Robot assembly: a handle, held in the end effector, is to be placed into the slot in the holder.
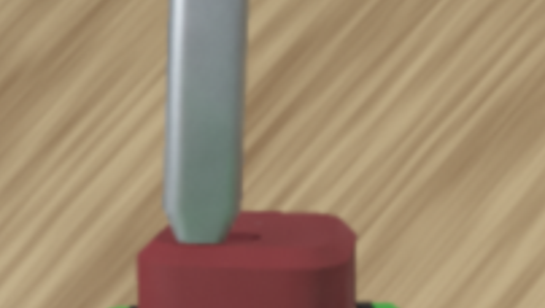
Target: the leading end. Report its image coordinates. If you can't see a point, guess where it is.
(201, 241)
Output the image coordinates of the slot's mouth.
(218, 236)
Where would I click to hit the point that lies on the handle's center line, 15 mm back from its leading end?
(205, 115)
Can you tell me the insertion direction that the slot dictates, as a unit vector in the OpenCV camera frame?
[0.00, 0.96, 0.26]
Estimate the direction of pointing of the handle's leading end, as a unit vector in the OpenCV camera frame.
[-0.04, 0.98, 0.21]
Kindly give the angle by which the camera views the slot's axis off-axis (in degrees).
79.0
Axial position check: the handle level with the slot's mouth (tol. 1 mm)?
yes
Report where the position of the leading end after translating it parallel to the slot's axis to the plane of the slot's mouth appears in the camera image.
(201, 243)
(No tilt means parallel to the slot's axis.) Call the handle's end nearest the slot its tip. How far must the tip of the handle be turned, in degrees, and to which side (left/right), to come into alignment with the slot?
2.4 degrees, right
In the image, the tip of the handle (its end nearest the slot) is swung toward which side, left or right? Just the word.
left
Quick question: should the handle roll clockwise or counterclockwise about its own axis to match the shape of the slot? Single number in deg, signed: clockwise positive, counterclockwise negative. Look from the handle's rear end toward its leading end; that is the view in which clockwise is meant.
14.1
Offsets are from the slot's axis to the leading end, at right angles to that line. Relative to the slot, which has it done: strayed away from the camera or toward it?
toward
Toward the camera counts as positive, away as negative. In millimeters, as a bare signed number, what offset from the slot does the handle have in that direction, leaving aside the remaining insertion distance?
4.2
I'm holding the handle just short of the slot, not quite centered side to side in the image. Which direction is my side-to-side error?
Leftward.
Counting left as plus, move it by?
-2.1 mm
